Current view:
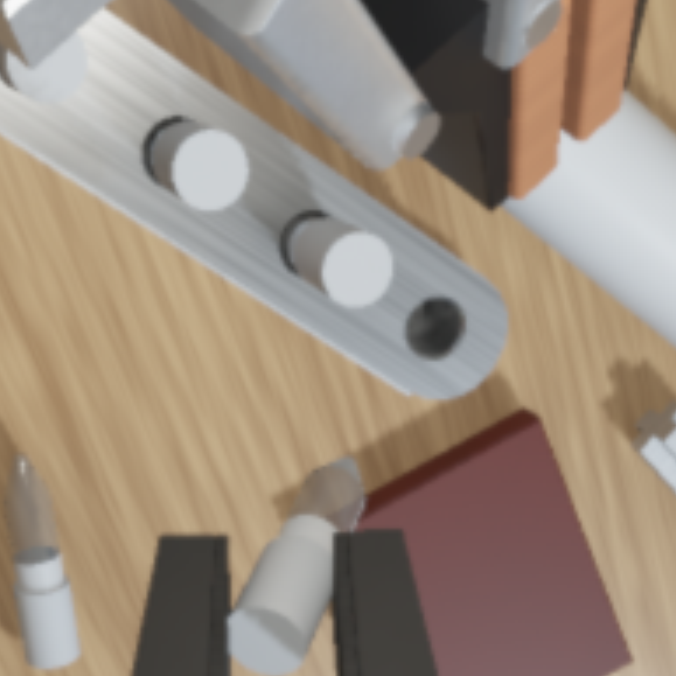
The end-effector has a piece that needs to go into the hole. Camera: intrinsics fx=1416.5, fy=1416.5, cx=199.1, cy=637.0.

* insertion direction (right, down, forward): [-0.22, -0.40, 0.89]
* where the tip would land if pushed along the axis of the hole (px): (277, 395)
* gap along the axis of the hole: 34.5 mm

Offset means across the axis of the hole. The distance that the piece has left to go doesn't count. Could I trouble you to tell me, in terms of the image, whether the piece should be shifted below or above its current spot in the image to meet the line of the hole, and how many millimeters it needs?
Above, 9.0 mm

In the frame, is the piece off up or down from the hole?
down
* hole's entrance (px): (435, 328)

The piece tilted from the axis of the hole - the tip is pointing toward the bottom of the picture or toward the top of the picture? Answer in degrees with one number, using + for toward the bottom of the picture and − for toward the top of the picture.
-16

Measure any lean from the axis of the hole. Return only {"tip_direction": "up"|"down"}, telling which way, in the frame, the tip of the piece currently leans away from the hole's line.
{"tip_direction": "up"}

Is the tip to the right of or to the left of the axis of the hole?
left

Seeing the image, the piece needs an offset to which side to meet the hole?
The right
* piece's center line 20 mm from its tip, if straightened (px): (401, 513)
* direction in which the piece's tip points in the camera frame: [0.32, -0.62, 0.72]
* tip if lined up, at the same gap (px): (532, 384)

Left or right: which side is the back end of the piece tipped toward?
Left

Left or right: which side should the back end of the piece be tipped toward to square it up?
Right
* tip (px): (348, 463)
